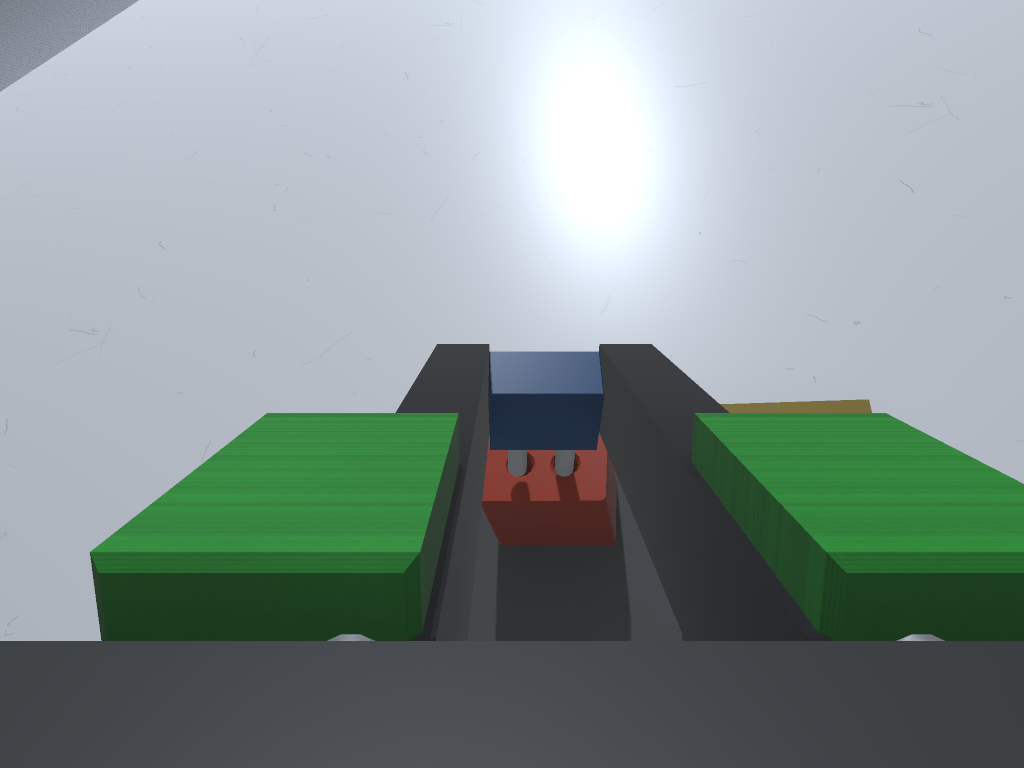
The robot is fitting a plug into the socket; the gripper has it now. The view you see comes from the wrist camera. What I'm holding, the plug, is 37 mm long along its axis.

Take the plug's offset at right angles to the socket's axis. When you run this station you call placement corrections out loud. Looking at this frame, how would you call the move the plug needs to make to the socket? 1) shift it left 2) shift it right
2
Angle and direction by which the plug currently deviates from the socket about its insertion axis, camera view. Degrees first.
6° counterclockwise
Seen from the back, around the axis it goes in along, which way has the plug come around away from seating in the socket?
Counterclockwise
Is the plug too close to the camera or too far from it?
Too close
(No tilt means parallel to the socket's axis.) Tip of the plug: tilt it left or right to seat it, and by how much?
Right by 12°
